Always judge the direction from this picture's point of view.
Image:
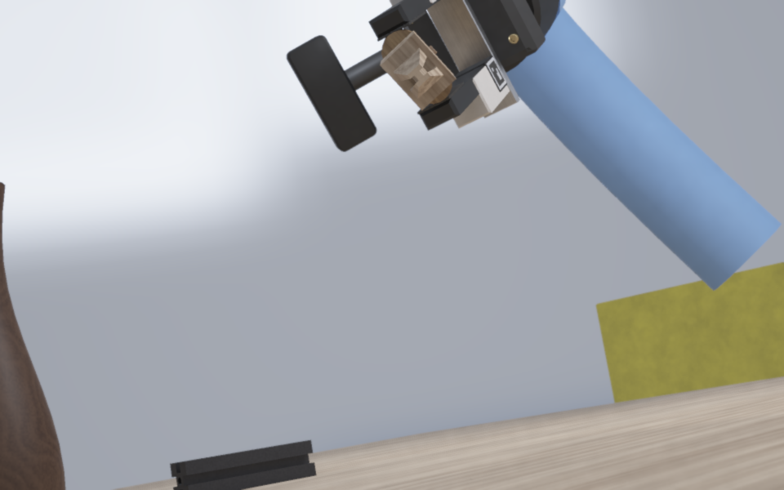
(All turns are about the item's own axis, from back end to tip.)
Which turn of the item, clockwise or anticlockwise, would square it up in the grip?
clockwise
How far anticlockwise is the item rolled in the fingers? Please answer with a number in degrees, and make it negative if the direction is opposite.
14
